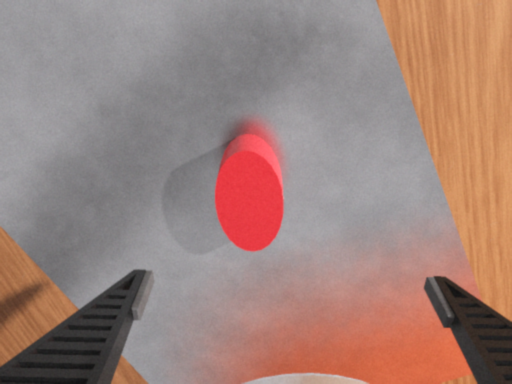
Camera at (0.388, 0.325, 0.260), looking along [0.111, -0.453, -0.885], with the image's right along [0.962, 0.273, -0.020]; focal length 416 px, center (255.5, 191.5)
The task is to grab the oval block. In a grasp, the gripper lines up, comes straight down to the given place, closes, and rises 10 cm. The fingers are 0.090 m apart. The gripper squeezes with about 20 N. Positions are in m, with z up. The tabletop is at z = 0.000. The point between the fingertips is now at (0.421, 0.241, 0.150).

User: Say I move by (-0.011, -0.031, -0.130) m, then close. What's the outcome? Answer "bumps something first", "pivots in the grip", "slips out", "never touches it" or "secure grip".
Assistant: secure grip

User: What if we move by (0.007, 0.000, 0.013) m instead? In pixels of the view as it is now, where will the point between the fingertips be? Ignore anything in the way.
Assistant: (312, 311)

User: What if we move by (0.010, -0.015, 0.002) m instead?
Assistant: (303, 320)
